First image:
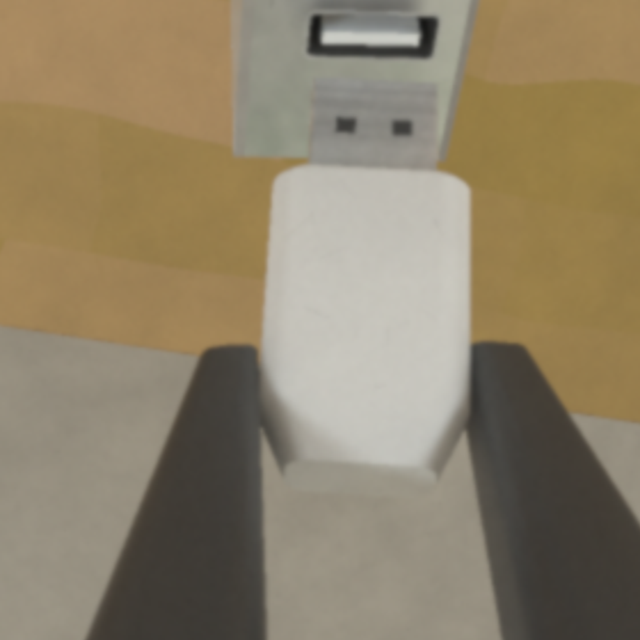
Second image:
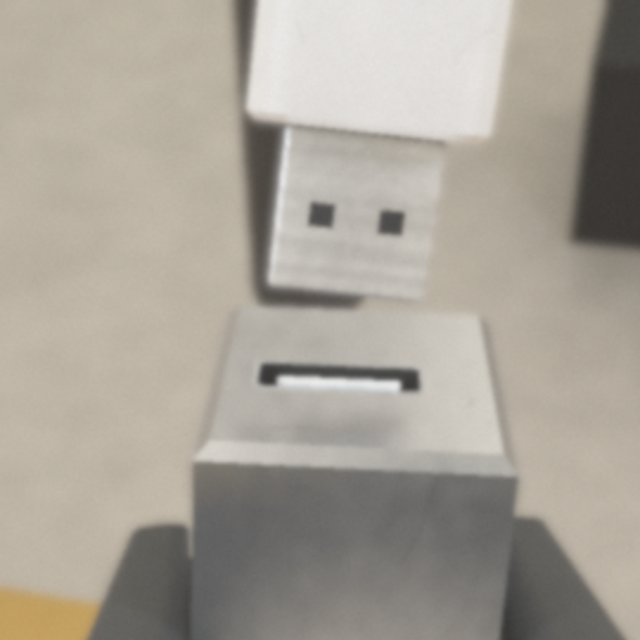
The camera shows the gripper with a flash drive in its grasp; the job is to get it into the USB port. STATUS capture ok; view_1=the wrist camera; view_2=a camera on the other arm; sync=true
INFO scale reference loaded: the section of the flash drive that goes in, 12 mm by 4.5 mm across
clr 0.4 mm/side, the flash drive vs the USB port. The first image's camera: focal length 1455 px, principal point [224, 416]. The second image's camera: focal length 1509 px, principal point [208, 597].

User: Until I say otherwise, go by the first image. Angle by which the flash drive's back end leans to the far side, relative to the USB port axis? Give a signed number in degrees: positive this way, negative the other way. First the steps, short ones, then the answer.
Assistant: If it were straight, the flash drive would be seen about 41° from end-on
It's seen about 52° from end-on
Its back end leans 52 - 41 = 11° to the far side, so its tip points to the near side
=> 11
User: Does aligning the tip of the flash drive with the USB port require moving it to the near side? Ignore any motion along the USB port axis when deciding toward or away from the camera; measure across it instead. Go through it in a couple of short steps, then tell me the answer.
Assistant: The first image: tip at [373, 93], USB port at [372, 36]
The second image: tip at [344, 291], USB port at [338, 377]
Let g be the gap along the axis, d the offset away from the first image's camera, and s the offset to the right in the first image
s ≈ -0.5 mm
In the first image it looks 5.3 mm out along the axis: 0.62 g + 0.78 d = 5.3
In the second image it looks 6.6 mm out along the axis: 0.93 g + 0.36 d - 0.07 s = 6.6
Solving: g = 6.4 mm, d = 1.7 mm
=> Yes
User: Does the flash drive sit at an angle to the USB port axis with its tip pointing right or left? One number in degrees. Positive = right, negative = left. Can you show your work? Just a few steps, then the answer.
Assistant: Tip at [373, 93]
30 mm back along its center line: [363, 366]
If it were straight, that would be at [399, 326]
The difference has a component of 40.2 px left
At about 11.63 px/mm, that's 40.2 / 11.63 = 3.5 mm
Its back end leans asin(3.5 / 30) = 7° that way, so its tip points right
=> 7
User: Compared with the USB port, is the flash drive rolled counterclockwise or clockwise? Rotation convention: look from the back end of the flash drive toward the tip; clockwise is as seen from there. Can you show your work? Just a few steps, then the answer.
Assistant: Across its tip, its midline runs from [312, 90] to [435, 96]
Matched to the USB port, that would run from [312, 88] to [435, 98]
So it's rolled about 3° counterclockwise
=> Counterclockwise
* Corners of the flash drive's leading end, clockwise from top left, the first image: [313, 75], [438, 81], [433, 110], [311, 104]
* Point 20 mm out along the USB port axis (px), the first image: [387, 176]
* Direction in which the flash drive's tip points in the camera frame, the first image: [0.07, -0.90, 0.43]
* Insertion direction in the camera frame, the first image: [-0.01, -0.79, 0.61]
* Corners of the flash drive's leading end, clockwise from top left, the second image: [268, 280], [418, 296], [424, 303], [268, 286]
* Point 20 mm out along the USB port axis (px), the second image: [353, 117]
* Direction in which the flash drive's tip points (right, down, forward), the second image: [-0.10, 0.94, 0.31]
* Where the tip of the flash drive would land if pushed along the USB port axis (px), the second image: [340, 369]
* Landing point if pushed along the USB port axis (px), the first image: [369, 50]
